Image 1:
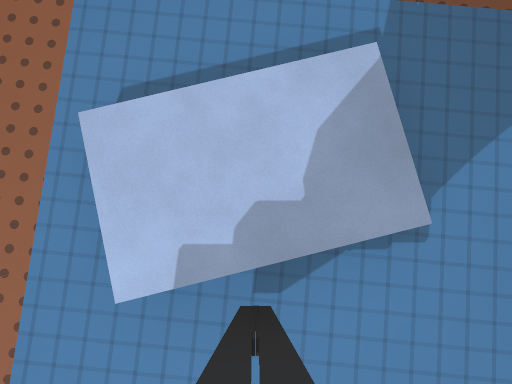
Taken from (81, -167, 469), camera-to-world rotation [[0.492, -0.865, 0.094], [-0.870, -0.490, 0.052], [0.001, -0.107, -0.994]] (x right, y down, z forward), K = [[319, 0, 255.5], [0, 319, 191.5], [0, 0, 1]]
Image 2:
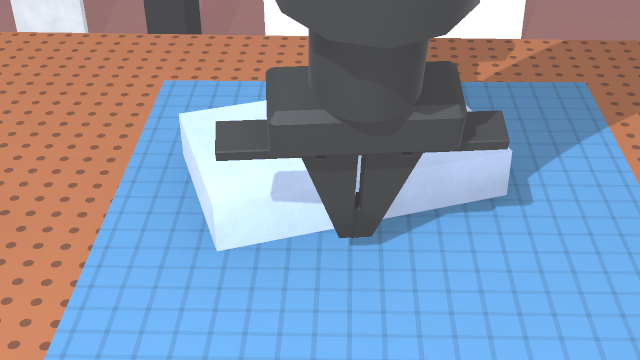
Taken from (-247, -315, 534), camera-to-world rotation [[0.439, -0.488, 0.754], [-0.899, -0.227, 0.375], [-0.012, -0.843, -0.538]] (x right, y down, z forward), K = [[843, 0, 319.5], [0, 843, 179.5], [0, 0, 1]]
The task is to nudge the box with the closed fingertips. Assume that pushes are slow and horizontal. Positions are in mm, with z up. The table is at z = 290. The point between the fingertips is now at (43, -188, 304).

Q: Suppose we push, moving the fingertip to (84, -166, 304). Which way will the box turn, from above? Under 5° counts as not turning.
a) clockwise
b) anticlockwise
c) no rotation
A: c
